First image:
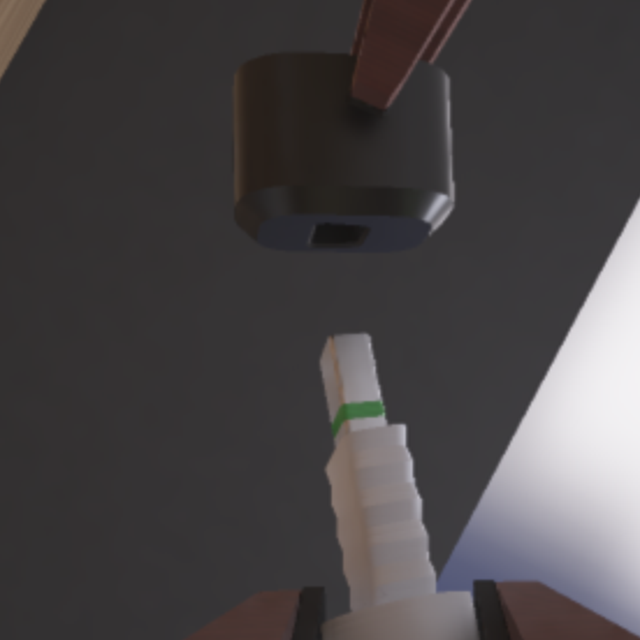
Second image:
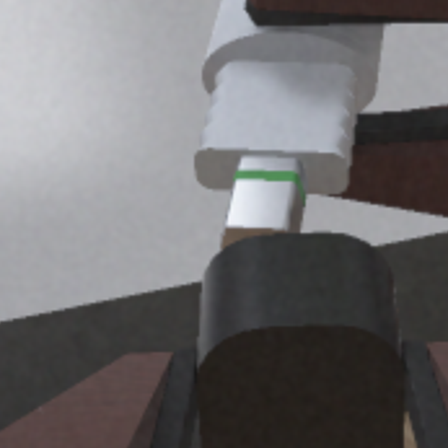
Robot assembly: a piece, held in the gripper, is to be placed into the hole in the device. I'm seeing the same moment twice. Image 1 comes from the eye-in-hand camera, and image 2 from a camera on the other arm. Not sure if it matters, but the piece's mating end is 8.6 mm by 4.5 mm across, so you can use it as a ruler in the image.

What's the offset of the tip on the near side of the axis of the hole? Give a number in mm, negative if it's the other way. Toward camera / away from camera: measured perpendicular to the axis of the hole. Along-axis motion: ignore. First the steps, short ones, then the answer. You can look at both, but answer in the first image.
The first image: tip at (344, 345), hole at (338, 236)
The second image: tip at (256, 241), hole at (290, 311)
Let g be the gap along the axis, d the offset away from the first image's camera, and s the offset to the right in the first image
s ≈ 0.3 mm
In the first image it looks 11.6 mm out along the axis: 0.96 g + 0.26 d = 11.6
In the second image it looks -3.5 mm across the axis (right is positive): -0.99 d + 0.12 s = -3.5
Solving: g = 11.1 mm, d = 3.6 mm
Answer: -3.6
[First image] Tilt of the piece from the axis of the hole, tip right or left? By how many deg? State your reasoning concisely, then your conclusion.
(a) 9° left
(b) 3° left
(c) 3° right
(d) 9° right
Tip at (344, 345)
20 mm back along its center line: (378, 528)
If it were straight, that would be at (349, 533)
The difference has a component of 29.5 px right
At about 9.69 px/mm, that's 29.5 / 9.69 = 3.0 mm
Its tail end leans asin(3.0 / 20) = 9° that way, so its tip points left
Answer: a
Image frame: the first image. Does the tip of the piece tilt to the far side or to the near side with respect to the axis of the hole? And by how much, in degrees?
7° to the far side
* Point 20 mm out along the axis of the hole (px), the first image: (343, 424)
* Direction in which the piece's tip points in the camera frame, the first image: [-0.21, -0.94, 0.27]
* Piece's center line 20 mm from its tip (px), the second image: (280, 124)
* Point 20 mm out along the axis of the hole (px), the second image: (287, 199)
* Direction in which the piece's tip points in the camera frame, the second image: [-0.09, 0.65, -0.75]
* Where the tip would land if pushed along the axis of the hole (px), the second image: (256, 306)
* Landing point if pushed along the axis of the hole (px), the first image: (341, 245)
